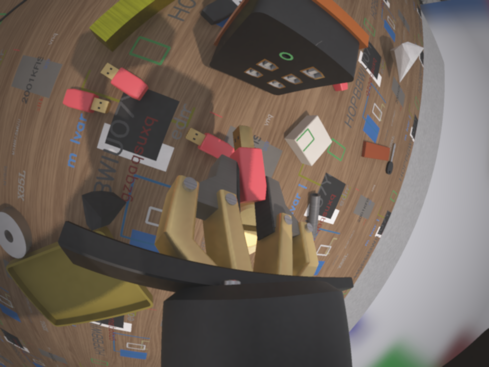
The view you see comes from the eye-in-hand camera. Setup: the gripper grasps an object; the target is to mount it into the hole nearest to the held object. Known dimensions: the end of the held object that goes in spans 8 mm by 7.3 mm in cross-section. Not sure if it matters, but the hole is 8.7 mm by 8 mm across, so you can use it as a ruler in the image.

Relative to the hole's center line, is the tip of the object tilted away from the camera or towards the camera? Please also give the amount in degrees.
away, 20.9 degrees

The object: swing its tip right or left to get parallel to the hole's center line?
right

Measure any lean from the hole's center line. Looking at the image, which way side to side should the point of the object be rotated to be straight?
Right

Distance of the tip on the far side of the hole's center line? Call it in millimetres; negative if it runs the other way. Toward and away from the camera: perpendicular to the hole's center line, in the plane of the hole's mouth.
-5

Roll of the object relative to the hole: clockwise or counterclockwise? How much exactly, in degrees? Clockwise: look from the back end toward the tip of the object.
Unclear from this view: somewhere between 19.0 degrees clockwise and 10.0 degrees counterclockwise. I'd look again from closer, or from another side.

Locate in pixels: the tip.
(242, 129)

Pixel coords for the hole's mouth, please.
(267, 65)

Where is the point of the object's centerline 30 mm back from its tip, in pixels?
(249, 189)

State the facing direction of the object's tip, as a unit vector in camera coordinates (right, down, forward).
[-0.11, -0.98, 0.17]

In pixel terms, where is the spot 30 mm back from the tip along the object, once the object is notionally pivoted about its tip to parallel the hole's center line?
(224, 186)

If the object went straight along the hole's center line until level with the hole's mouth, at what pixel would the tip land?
(265, 60)
